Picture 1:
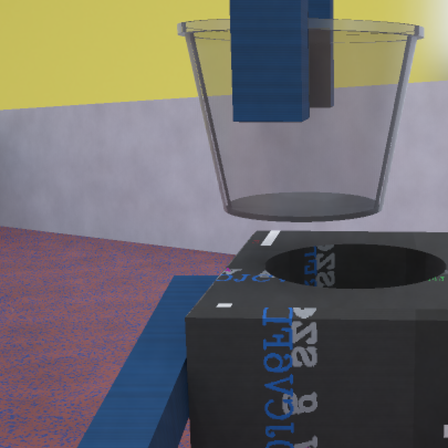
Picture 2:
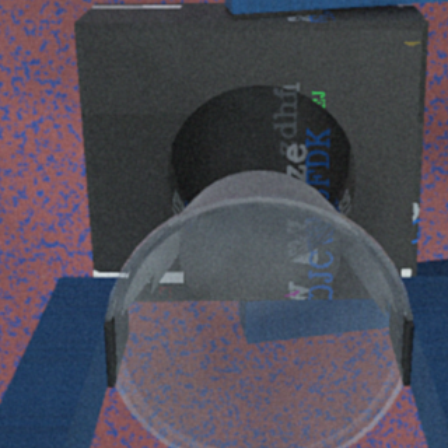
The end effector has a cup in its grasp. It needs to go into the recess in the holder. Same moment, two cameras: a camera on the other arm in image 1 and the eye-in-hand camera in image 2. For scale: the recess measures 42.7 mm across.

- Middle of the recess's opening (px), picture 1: (355, 263)
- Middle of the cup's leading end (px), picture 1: (303, 207)
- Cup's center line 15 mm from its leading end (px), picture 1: (303, 142)
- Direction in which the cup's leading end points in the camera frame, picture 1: [-0.01, 0.98, 0.20]
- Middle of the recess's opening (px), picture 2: (261, 178)
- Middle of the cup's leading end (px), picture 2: (260, 251)
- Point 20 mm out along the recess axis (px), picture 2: (261, 209)
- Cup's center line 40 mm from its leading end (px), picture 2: (259, 341)
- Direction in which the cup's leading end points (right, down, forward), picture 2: [-0.02, -0.34, 0.94]
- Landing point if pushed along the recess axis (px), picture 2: (260, 228)
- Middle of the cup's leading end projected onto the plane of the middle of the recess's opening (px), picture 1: (304, 262)
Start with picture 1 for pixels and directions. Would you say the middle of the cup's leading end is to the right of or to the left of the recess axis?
Left
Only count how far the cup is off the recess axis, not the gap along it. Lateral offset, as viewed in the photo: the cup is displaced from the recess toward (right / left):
Left
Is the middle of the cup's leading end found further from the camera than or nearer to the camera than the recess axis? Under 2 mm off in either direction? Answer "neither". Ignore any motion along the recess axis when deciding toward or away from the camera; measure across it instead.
neither
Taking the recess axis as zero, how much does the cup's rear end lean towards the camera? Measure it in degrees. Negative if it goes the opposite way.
0
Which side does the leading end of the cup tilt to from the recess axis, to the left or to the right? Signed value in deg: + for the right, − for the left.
0
